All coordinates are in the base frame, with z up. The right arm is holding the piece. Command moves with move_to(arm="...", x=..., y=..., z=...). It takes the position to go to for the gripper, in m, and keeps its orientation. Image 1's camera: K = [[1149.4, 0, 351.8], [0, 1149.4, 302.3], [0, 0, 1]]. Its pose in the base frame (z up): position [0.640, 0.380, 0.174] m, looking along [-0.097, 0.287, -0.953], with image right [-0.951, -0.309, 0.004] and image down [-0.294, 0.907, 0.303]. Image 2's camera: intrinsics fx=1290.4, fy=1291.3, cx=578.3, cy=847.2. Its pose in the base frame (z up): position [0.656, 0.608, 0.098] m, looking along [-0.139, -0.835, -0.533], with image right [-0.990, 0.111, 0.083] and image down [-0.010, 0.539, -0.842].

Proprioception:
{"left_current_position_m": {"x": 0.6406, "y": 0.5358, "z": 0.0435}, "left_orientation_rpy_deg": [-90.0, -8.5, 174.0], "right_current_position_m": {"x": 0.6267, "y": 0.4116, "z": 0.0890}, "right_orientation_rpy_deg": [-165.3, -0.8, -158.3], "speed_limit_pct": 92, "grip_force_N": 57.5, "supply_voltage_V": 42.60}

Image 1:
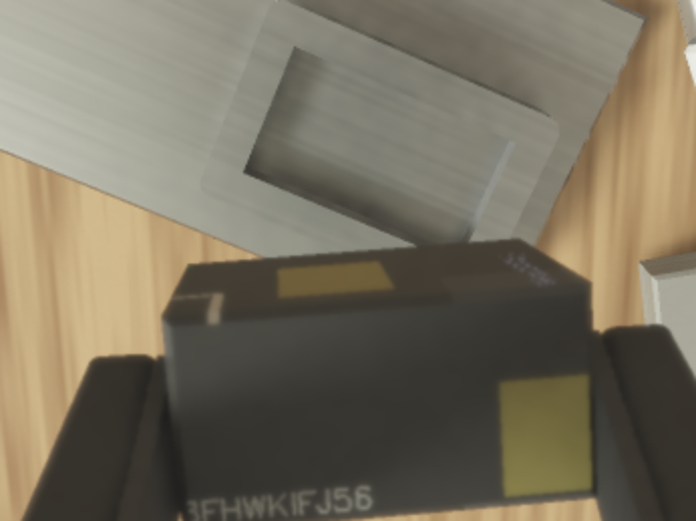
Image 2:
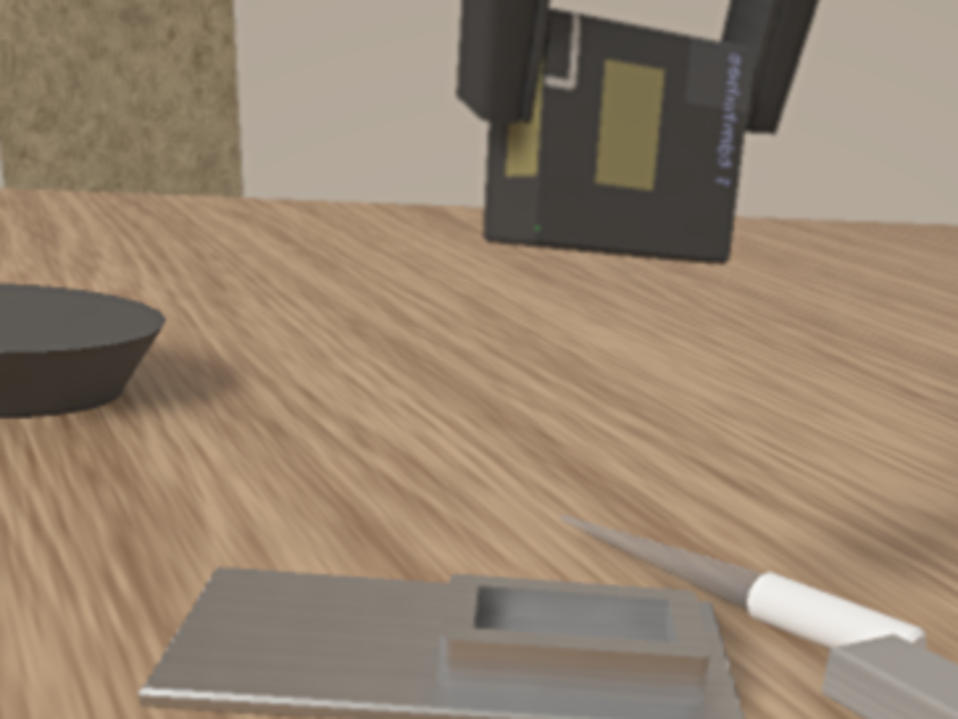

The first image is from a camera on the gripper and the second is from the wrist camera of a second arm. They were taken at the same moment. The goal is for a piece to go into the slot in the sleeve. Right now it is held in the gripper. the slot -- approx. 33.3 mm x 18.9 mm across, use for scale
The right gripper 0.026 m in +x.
move_to(arm="right", x=0.6527, y=0.4116, z=0.0890)
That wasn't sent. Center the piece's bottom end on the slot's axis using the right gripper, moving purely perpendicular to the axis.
move_to(arm="right", x=0.6257, y=0.4045, z=0.0890)
